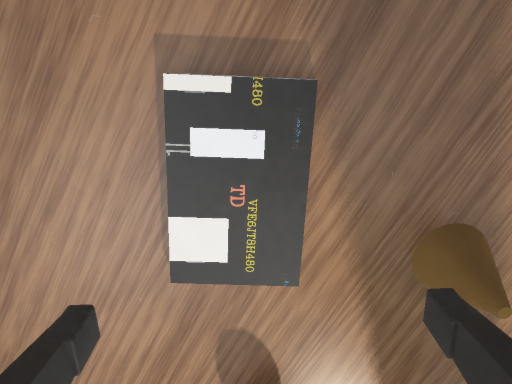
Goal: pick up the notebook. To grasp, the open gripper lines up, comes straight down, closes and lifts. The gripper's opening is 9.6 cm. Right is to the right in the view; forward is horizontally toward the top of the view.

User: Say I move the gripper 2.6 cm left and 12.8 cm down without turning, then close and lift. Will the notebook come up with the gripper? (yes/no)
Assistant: no
